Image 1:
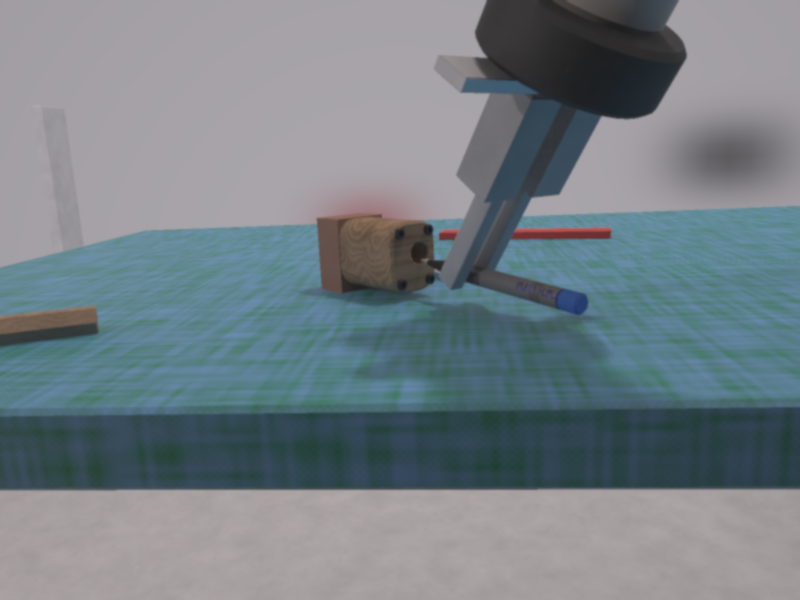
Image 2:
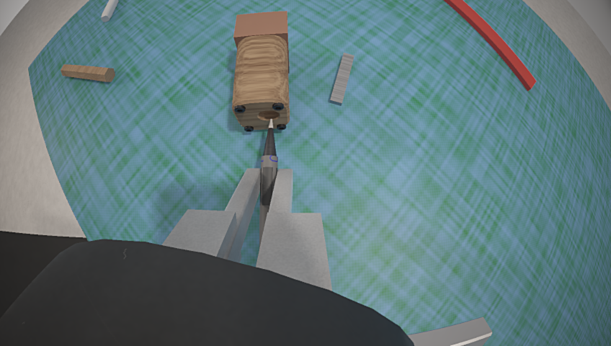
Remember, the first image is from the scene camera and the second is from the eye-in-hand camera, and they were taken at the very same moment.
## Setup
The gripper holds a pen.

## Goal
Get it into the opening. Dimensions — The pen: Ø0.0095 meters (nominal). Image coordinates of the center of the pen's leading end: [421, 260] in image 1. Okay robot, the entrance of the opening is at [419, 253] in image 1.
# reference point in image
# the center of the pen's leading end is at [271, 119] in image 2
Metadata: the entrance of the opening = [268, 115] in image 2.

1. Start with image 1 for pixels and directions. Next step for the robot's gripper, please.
Tilt the pen's back end 5° up in the image and 2° away from the camera, pivoting on its leading end. Shift the pen 3.9 mm up in the image and 1.9 mm towards the camera. Then push it straight in.
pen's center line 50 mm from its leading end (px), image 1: [486, 278]
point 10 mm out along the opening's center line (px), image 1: [432, 254]
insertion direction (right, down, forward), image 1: [-0.65, -0.13, 0.75]
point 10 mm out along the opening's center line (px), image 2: [268, 132]
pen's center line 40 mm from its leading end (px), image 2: [268, 187]
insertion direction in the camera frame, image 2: [-0.05, -0.97, 0.22]
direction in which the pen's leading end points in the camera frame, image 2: [0.01, -0.99, 0.15]
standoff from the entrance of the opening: 0.2 mm
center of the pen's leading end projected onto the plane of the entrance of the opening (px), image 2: [271, 118]
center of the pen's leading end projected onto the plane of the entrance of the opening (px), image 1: [421, 260]
